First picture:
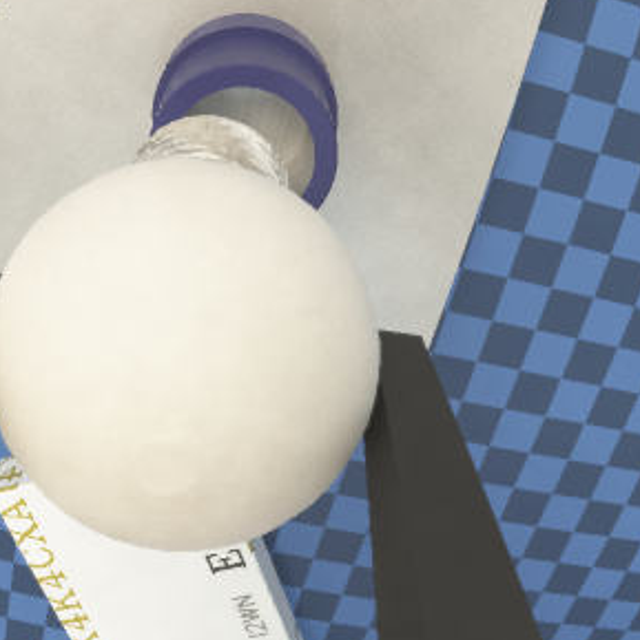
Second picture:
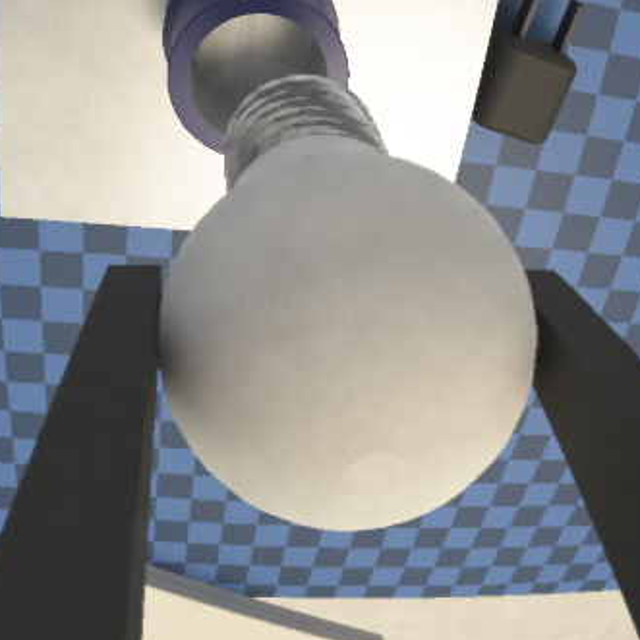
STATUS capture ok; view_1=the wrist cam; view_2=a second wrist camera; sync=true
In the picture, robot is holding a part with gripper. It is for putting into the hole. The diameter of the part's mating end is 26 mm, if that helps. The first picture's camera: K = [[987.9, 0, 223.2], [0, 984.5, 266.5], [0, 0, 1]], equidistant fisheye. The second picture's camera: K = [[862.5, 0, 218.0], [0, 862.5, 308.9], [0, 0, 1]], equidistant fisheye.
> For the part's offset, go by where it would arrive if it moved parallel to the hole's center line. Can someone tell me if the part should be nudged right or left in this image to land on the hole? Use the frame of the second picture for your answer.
It should be nudged left.
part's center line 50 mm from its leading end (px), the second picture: (342, 321)
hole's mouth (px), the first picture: (242, 157)
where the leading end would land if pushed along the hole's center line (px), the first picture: (214, 143)
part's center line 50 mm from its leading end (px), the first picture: (184, 339)
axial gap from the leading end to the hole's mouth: 25.4 mm
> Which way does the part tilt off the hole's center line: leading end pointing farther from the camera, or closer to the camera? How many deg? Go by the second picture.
0°
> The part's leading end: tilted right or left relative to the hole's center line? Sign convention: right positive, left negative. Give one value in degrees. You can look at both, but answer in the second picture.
0
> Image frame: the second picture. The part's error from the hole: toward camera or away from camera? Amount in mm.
Away from camera, 3.0 mm.
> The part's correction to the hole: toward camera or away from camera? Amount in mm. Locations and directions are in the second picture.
Toward camera, 3.0 mm.
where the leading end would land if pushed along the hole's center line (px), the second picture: (287, 89)
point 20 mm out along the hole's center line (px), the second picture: (265, 120)
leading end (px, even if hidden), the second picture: (300, 143)
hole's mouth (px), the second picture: (258, 79)
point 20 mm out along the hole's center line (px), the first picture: (240, 193)
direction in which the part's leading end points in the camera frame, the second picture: [-0.02, -0.58, 0.82]
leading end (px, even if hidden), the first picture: (207, 189)
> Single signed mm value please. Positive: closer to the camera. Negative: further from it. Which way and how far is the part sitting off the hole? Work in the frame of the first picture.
2.0
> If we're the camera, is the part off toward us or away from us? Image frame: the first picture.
toward us
